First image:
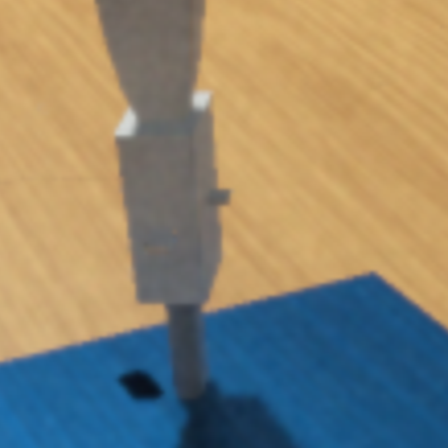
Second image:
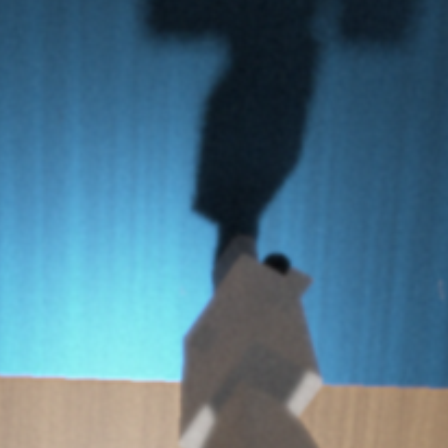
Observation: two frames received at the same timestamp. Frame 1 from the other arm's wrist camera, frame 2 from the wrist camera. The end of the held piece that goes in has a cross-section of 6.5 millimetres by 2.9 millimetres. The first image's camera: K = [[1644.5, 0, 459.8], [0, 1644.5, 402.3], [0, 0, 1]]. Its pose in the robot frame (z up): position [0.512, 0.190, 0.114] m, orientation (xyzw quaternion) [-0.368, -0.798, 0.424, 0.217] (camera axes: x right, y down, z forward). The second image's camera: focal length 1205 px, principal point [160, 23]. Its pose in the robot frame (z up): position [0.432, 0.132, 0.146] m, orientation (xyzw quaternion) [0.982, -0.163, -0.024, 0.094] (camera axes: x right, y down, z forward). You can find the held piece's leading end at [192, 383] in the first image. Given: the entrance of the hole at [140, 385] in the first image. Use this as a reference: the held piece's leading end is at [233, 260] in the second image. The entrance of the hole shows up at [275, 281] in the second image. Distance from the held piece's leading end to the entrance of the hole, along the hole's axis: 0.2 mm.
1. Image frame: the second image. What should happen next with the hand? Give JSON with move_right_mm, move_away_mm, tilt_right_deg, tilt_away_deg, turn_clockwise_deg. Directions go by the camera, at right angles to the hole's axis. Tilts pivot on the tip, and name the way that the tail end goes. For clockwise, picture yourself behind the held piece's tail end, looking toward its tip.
{"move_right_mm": 4.1, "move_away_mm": 3.1, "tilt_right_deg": 0, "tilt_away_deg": 0, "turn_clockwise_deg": -31}
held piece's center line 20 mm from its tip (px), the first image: [172, 195]
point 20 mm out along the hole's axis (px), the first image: [119, 197]
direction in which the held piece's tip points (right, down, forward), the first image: [0.01, 0.87, 0.50]
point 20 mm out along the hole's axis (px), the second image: [291, 386]
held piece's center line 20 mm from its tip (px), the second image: [244, 361]
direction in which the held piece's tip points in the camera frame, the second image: [0.01, -0.26, 0.96]
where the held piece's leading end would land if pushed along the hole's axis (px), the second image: [233, 259]
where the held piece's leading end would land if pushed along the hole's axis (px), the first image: [192, 384]
